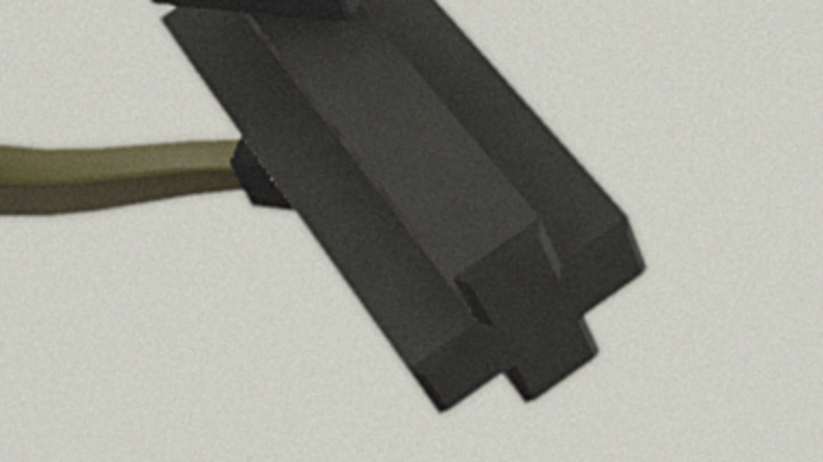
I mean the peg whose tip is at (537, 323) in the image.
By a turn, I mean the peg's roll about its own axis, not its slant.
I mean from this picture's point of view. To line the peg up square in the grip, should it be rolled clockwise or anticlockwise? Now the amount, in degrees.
6.5° clockwise
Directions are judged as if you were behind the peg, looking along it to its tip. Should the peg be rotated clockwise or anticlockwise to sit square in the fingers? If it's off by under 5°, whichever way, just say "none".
Anticlockwise
